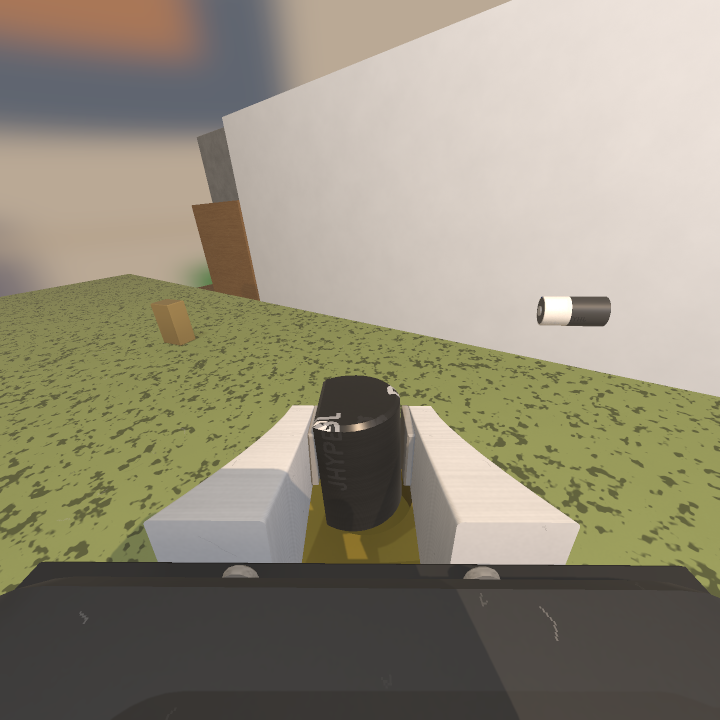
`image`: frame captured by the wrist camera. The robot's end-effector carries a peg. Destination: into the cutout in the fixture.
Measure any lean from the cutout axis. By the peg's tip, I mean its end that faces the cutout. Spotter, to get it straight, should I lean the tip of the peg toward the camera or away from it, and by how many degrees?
Away from the camera, 2°
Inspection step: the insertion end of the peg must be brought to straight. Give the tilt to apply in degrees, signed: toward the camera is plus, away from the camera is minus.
-2°
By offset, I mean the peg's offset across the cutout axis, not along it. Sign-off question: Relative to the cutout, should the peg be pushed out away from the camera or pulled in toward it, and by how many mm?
Out away from the camera, 8.8 mm
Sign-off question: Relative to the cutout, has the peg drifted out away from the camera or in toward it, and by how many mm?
In toward the camera, 8.8 mm
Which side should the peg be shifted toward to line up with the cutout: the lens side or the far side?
the far side
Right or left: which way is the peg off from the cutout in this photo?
It's off to the left.
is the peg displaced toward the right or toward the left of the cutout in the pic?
toward the left
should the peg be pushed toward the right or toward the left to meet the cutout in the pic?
toward the right
